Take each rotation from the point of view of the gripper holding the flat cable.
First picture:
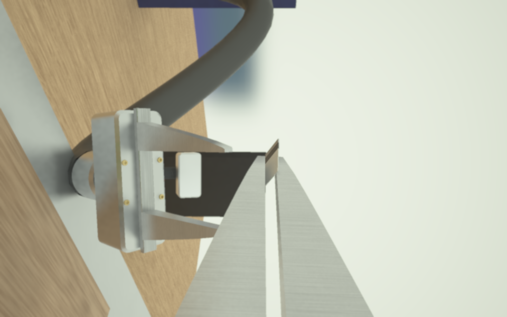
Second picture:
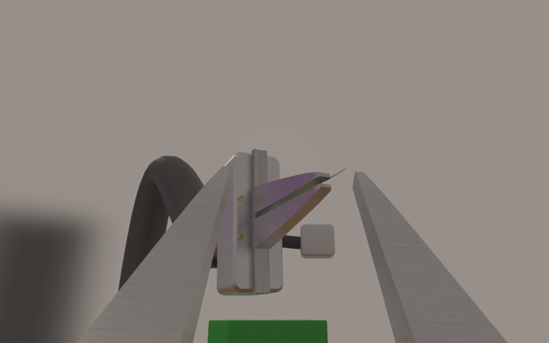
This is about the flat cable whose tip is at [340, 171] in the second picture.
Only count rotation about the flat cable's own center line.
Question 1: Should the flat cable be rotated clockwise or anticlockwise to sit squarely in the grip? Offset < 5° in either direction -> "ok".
Anticlockwise
